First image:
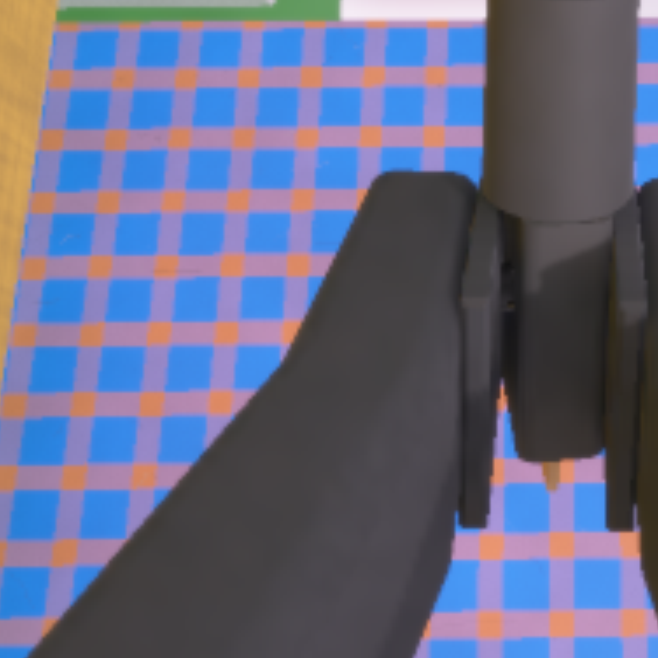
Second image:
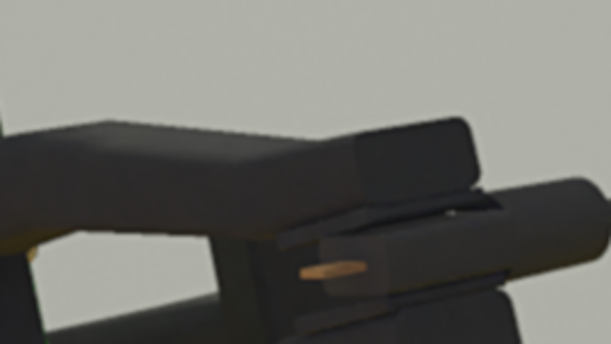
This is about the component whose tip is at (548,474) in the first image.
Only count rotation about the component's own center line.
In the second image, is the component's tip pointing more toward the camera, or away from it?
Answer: Toward
